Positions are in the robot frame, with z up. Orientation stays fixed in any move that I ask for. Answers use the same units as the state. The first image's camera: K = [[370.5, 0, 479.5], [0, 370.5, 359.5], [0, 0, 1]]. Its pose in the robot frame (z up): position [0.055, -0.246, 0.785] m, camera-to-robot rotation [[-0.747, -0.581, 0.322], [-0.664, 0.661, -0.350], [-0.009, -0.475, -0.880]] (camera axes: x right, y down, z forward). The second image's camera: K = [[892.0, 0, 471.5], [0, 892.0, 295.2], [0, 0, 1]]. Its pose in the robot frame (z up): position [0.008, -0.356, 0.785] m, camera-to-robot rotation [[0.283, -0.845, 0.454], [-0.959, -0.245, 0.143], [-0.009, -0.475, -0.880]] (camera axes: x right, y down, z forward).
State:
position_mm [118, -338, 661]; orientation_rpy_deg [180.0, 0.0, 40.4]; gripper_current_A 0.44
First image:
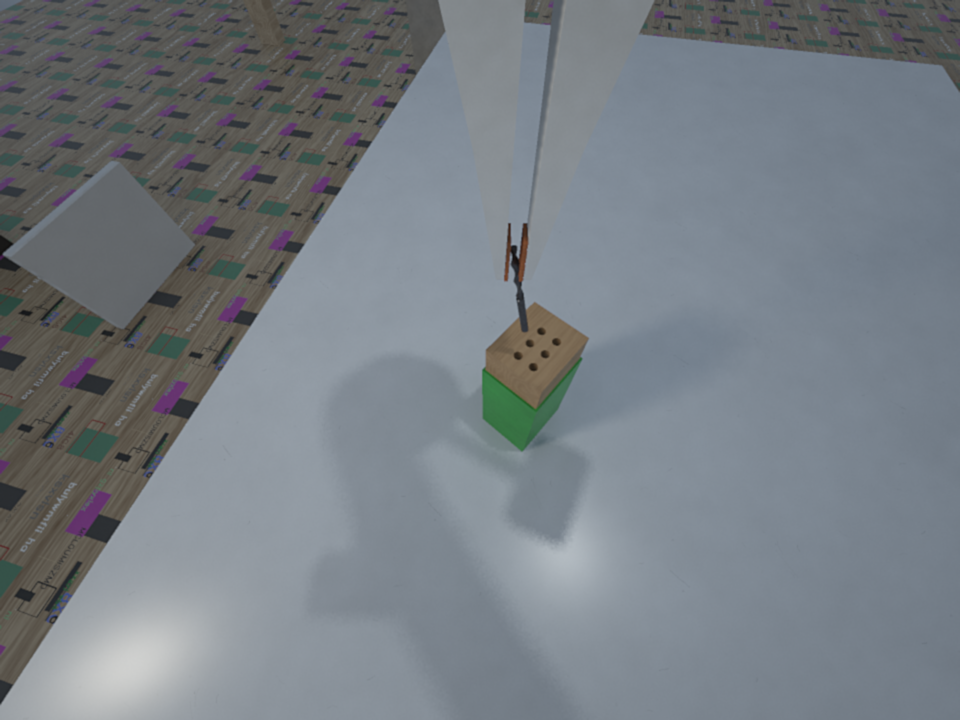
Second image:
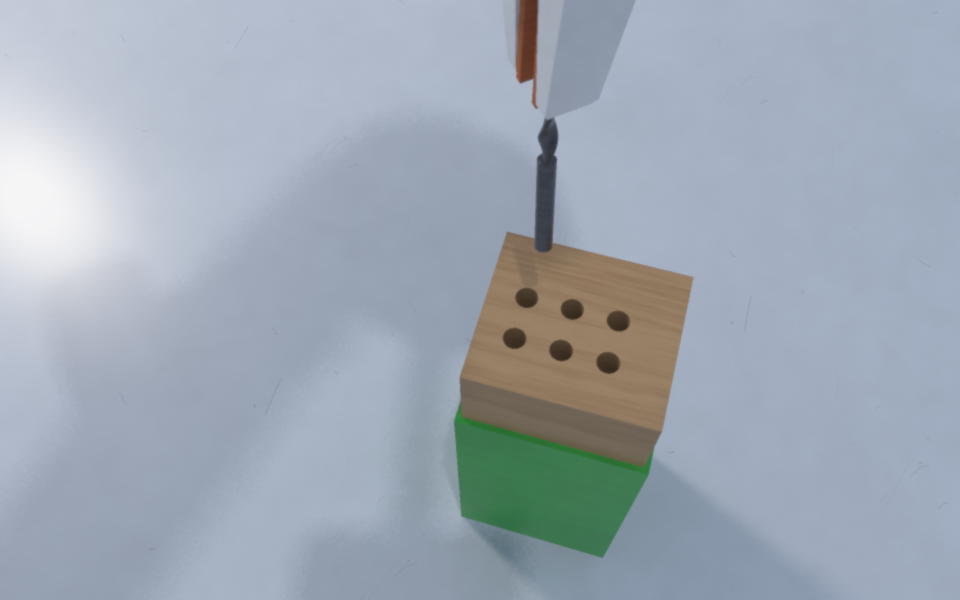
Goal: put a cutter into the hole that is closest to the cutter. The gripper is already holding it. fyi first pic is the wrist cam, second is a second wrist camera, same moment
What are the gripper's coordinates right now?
[118, -338, 661]
